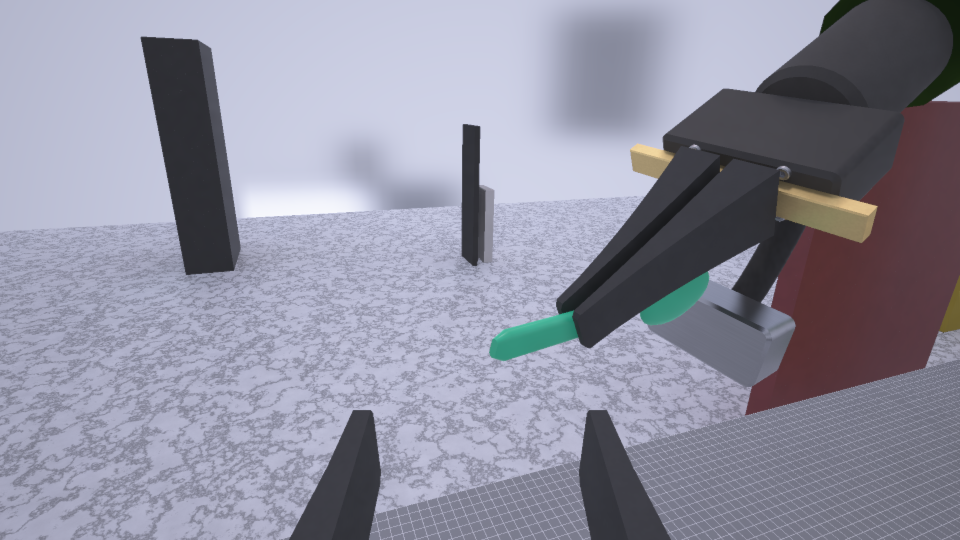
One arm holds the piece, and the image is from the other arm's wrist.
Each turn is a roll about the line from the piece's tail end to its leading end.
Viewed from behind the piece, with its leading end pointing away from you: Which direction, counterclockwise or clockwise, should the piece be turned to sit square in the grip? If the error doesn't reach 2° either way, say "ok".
Clockwise
